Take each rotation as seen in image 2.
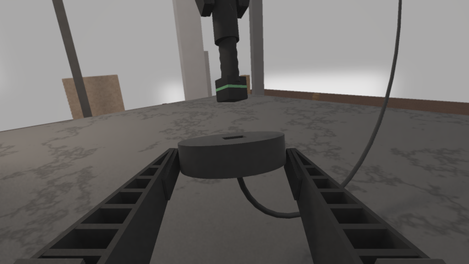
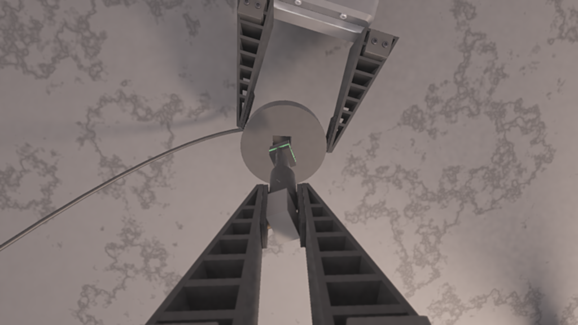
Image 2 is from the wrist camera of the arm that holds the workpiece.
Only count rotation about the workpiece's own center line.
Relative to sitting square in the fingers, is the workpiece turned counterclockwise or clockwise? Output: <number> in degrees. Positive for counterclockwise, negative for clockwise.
19
